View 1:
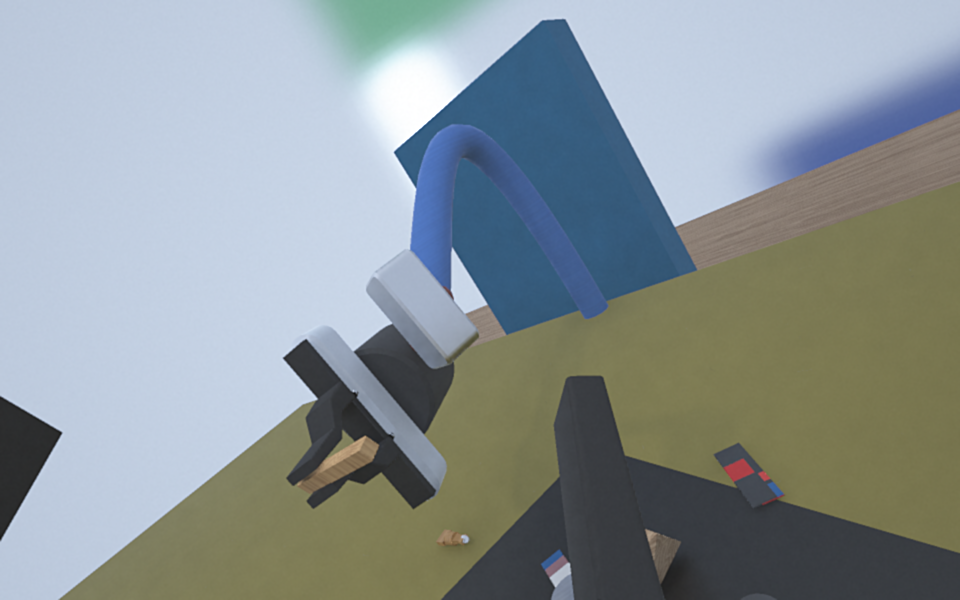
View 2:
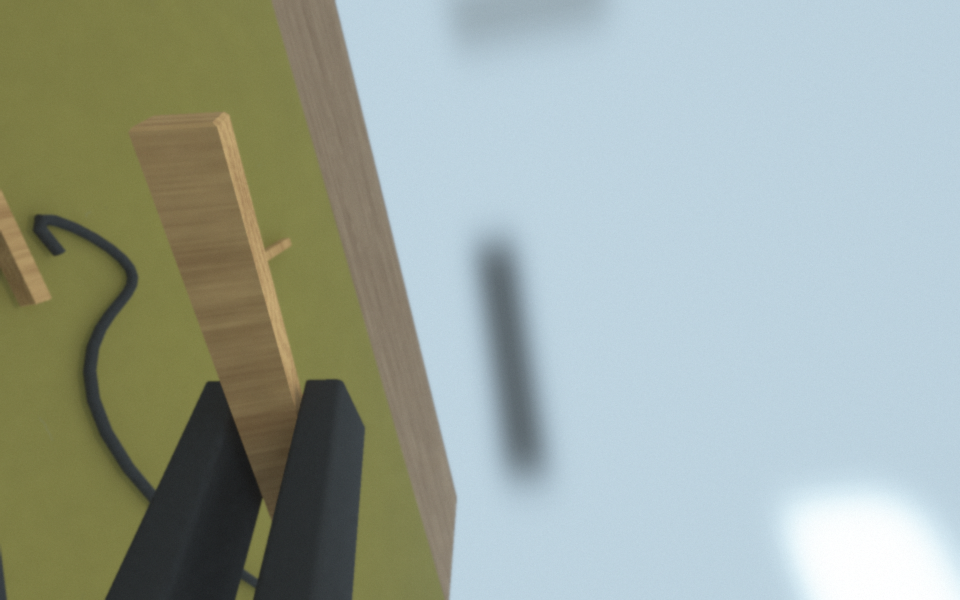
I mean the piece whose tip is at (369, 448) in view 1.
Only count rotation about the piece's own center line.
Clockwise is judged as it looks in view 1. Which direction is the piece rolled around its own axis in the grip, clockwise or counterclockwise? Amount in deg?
counterclockwise, 16°

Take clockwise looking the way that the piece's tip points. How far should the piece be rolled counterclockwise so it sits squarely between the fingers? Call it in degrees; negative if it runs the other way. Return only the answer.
+16
